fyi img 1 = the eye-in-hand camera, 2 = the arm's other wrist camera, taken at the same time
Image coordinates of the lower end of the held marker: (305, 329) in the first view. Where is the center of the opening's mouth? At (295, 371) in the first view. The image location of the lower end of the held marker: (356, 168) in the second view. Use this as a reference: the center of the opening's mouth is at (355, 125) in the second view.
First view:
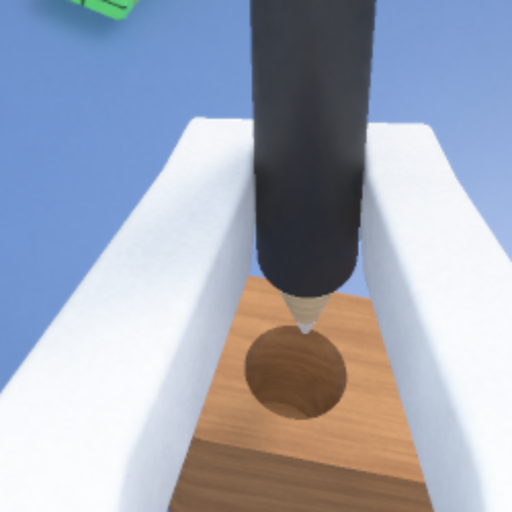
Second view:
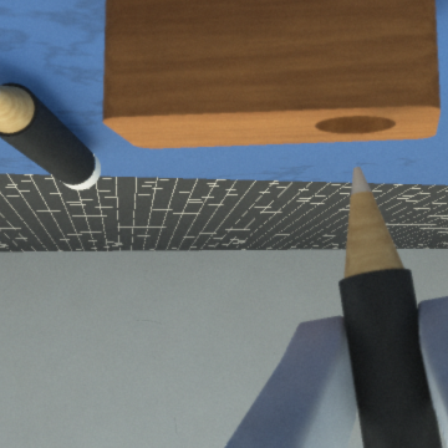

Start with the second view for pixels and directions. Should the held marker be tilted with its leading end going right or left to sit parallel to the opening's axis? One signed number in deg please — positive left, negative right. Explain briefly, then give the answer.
Leading end at (356, 168)
50 mm back along its center line: (398, 423)
If it were straight, that would be at (364, 426)
The difference has a component of 33.9 px right
At about 5.32 px/mm, that's 33.9 / 5.32 = 6.4 mm
Its rear end leans asin(6.4 / 50) = 7° that way, so its leading end points left
=> -7

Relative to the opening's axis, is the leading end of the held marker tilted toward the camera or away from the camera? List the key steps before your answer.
If it were straight, the held marker would be seen about 80° from end-on
It's seen about 74° from end-on
Its rear end leans 80 - 74 = 6° toward the camera, so its leading end points away from the camera
=> away

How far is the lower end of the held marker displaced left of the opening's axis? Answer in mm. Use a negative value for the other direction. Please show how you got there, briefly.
Leading end at (356, 168), opening at (355, 125)
Gap along the axis ≈ 8.4 mm
Pushed straight in, it lands at (355, 127)
Its miss has a component of 0.3 px right
Scale that way ≈ 4.96 px/mm
Offset = 0.3 / 4.96 = 0.1 mm
=> -0.1

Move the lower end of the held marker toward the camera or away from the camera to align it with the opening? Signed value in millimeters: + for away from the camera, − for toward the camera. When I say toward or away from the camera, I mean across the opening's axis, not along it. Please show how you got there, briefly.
The second view: leading end at (356, 168), opening at (355, 125)
The first view: leading end at (305, 329), opening at (295, 371)
Let g be the gap along the axis, d the offset away from the second view's camera, and s the offset to the right in the second view
s ≈ 0.1 mm
In the second view it looks 8.6 mm out along the axis: 0.98 g + 0.22 d = 8.6
In the first view it looks 6.2 mm out along the axis: 0.54 g + 0.84 d - 0.08 s = 6.2
Solving: g = 8.3 mm, d = 2.0 mm
=> -2.0

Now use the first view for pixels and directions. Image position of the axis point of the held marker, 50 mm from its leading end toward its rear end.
(309, 136)

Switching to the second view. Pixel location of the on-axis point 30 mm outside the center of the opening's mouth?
(359, 275)

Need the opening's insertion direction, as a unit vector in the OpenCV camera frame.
[-0.03, -0.98, 0.20]

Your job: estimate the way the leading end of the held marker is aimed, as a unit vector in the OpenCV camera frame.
[-0.16, -0.94, 0.30]

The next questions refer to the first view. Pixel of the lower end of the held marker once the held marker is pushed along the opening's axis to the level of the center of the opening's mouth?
(297, 359)
